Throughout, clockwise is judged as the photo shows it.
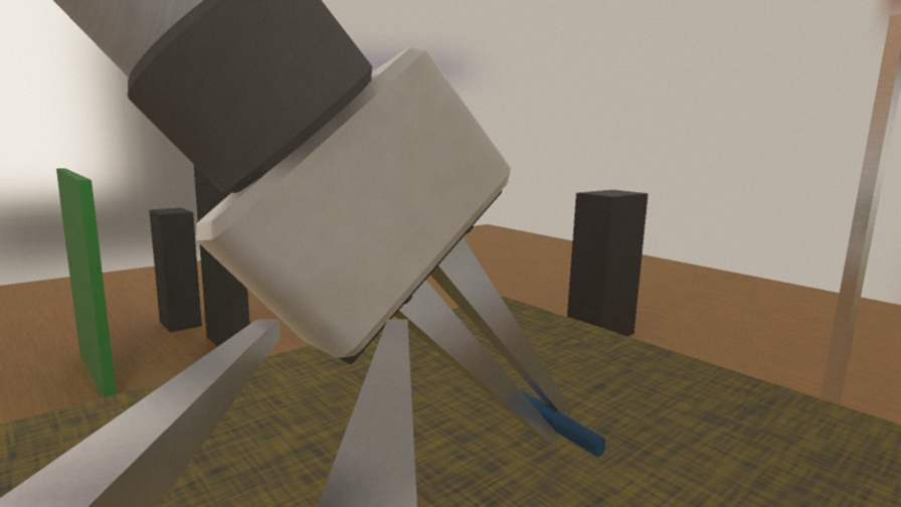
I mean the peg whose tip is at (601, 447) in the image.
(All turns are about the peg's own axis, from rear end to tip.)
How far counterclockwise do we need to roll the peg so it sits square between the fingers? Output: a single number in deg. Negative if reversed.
18
